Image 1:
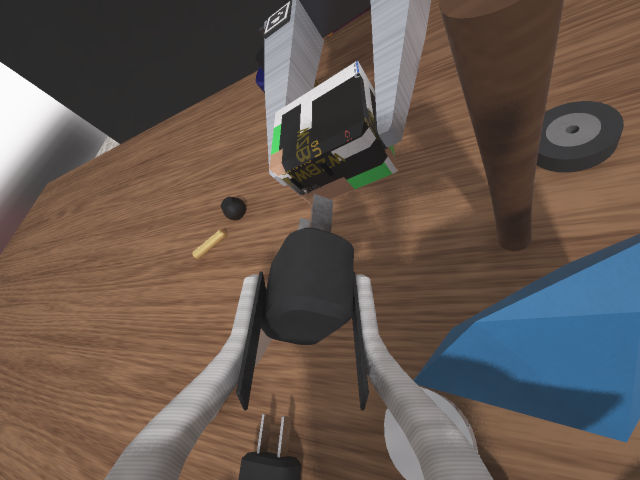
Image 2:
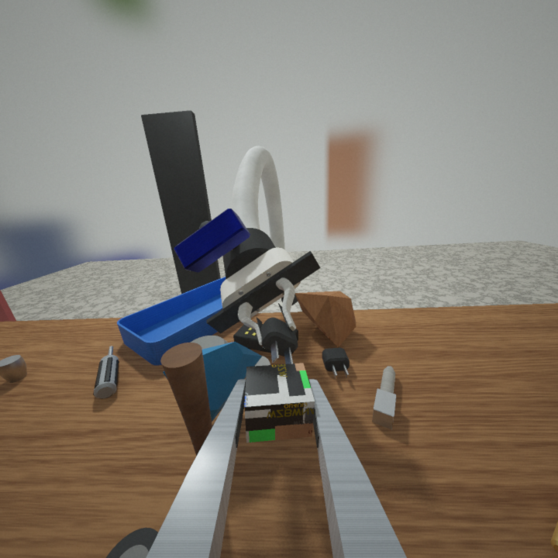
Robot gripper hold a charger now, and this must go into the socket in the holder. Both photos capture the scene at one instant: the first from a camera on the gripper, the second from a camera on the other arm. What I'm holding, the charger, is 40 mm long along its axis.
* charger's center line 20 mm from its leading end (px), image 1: (309, 261)
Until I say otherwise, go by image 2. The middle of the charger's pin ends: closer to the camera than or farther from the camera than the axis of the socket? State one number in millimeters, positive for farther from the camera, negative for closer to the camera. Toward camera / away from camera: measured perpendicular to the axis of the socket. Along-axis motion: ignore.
2.3
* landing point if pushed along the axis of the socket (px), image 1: (315, 180)
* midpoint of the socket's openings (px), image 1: (312, 176)
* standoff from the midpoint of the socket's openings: 12.4 mm
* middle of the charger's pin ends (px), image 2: (282, 363)
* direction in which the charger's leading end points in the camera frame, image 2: [0.09, 0.44, -0.89]
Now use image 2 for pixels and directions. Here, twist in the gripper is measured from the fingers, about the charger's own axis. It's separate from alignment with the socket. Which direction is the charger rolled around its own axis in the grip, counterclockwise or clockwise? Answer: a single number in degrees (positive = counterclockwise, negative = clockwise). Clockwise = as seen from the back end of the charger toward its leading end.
-23
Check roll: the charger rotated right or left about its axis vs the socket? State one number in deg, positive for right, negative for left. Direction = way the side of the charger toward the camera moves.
33
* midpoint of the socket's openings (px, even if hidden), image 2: (284, 373)
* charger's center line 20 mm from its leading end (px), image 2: (280, 344)
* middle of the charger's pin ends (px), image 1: (315, 209)
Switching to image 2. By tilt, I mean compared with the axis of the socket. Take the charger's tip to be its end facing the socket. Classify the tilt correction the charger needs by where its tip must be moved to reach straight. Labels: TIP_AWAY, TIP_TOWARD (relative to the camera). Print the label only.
TIP_TOWARD
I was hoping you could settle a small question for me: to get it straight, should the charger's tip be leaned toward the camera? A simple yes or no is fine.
Yes
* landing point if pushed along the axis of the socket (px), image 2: (284, 375)
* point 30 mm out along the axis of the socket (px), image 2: (280, 346)
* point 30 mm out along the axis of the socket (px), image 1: (310, 254)
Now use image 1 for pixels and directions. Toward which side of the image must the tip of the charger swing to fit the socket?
Left
